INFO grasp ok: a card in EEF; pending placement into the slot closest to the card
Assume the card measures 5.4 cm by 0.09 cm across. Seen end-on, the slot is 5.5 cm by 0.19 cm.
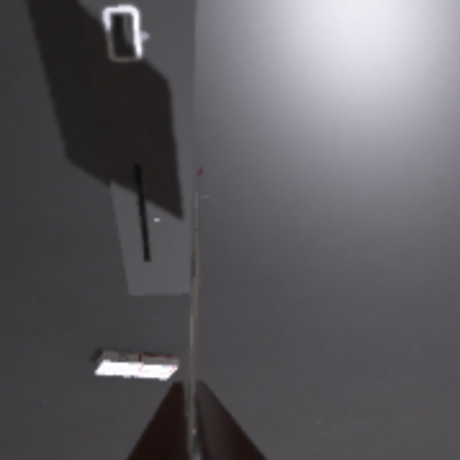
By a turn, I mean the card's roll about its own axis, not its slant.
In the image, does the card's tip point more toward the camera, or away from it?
Away
